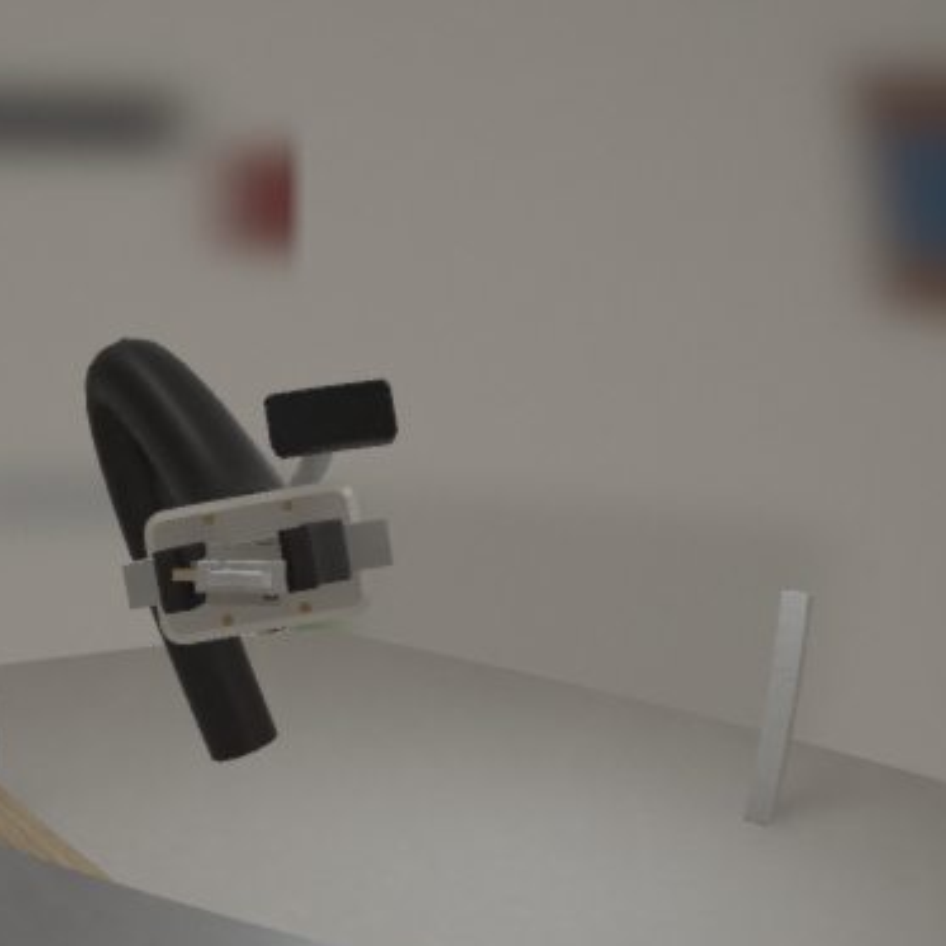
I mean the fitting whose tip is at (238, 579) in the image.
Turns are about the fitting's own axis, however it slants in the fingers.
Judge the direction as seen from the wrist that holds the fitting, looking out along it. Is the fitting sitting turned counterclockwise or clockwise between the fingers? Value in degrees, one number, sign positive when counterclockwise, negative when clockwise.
11
